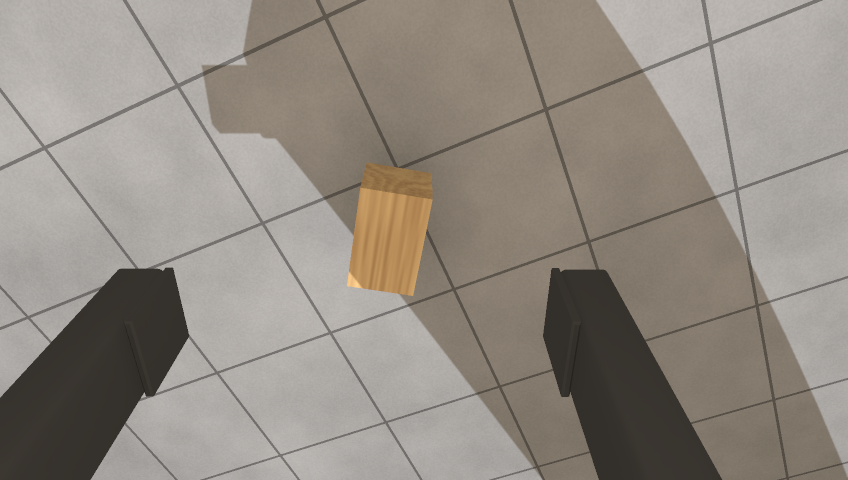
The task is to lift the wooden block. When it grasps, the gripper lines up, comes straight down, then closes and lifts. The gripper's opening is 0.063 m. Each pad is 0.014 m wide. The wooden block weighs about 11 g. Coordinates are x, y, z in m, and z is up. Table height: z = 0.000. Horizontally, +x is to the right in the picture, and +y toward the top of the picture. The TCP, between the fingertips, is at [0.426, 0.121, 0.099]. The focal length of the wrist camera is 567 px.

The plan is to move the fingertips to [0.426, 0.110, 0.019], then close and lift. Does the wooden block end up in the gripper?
Yes.

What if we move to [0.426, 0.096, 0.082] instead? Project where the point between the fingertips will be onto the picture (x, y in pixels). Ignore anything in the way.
[377, 349]

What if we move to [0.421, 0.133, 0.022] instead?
[369, 112]

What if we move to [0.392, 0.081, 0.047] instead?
[268, 313]
